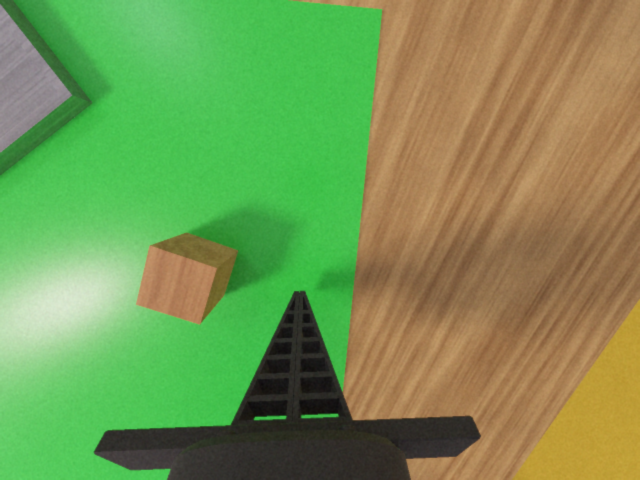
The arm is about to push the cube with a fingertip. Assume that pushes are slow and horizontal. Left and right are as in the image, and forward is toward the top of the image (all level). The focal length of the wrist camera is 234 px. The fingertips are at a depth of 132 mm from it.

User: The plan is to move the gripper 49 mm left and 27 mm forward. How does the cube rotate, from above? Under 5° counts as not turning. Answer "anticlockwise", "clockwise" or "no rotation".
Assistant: anticlockwise
